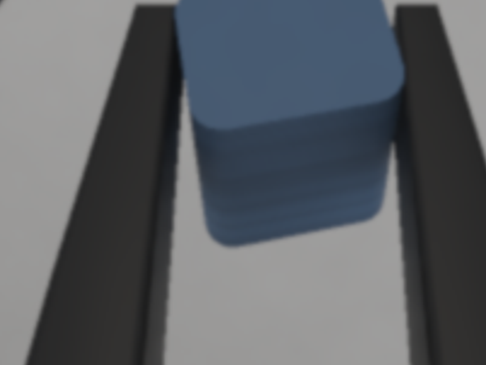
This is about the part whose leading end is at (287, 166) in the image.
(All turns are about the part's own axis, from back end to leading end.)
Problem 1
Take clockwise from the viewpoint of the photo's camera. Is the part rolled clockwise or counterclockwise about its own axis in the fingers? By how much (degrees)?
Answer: 11 degrees counterclockwise

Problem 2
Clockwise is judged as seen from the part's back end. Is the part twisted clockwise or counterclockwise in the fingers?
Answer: Counterclockwise

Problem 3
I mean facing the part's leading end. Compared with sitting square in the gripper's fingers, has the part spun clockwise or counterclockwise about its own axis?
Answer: Clockwise

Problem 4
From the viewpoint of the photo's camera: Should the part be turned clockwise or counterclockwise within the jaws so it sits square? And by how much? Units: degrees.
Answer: 11 degrees clockwise
